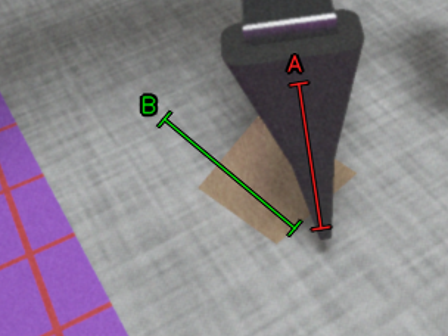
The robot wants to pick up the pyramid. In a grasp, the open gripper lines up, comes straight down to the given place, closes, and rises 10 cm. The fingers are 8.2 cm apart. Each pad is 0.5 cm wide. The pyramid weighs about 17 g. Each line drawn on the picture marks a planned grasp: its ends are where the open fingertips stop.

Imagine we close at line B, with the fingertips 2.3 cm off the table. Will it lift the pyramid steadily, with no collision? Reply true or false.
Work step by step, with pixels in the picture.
Open fingertips: (164, 119) and (294, 228)
Way in: clear.
Between the pads: nothing. They close 0.8 cm to the side of it.
Answer: false
